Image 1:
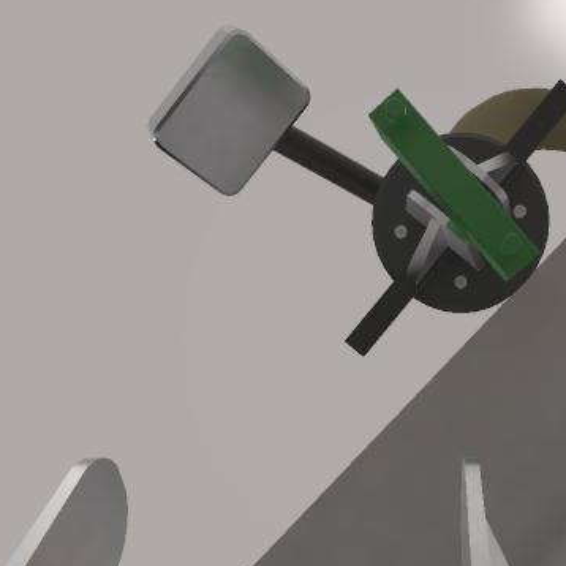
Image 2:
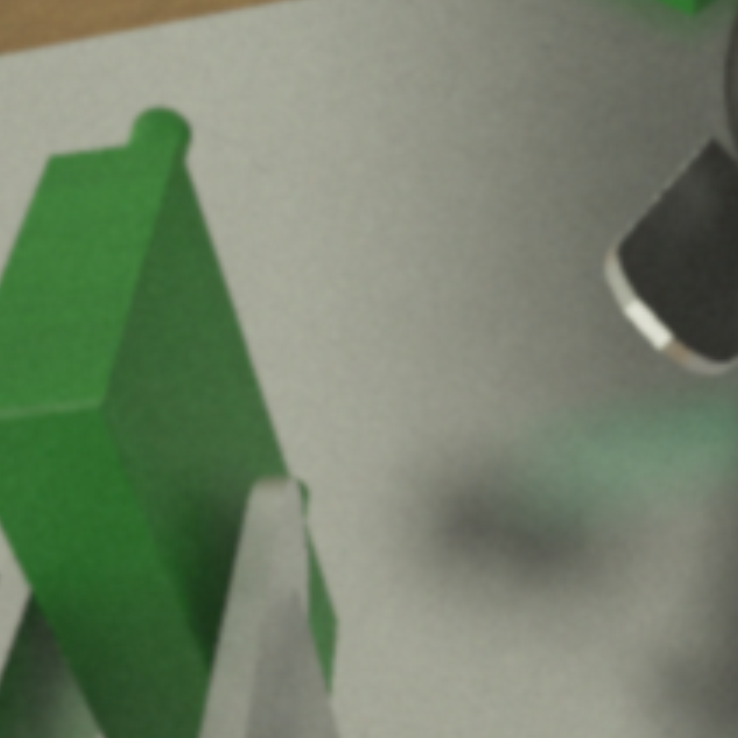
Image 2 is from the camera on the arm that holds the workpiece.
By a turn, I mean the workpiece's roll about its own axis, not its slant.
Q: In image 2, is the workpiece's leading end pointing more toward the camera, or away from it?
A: Away

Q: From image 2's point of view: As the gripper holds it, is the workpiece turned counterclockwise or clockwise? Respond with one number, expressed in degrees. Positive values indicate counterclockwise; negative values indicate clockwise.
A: 9
